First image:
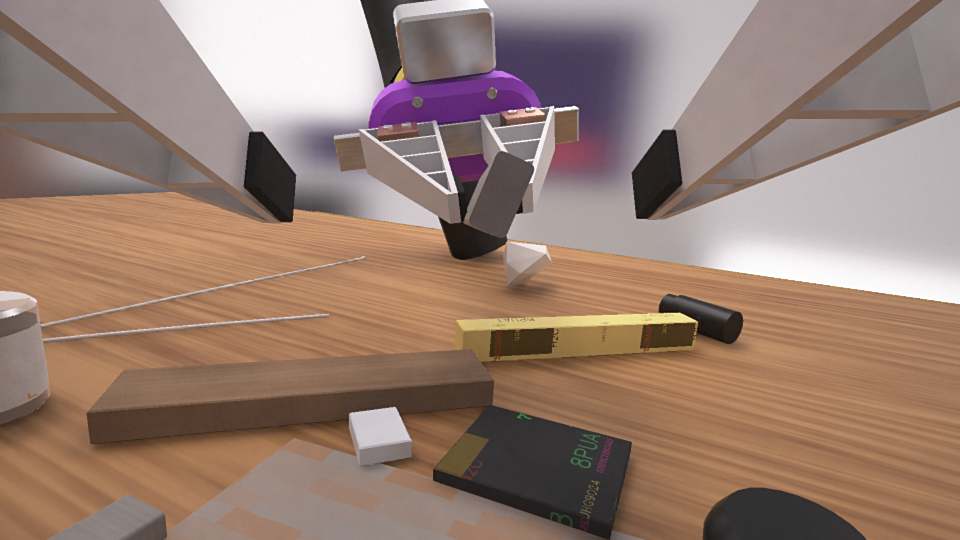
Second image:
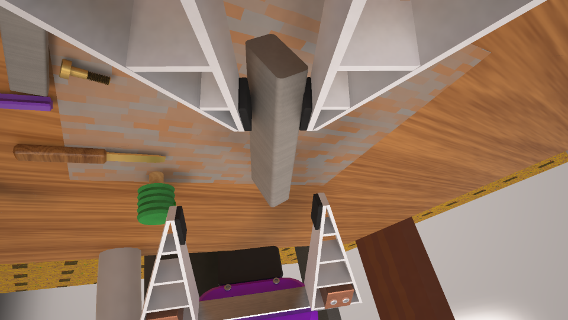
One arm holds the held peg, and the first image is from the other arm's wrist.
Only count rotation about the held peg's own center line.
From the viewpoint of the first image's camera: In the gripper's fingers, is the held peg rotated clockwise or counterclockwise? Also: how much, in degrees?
31° clockwise
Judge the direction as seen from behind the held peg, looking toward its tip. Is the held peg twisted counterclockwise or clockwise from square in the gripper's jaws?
counterclockwise
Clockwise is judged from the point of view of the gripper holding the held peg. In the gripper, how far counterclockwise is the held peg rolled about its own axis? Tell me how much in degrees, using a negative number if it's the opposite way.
31
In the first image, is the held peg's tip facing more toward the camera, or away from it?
toward
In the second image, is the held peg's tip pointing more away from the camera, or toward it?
away
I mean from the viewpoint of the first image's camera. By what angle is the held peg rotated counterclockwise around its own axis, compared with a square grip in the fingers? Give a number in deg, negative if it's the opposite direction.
-31
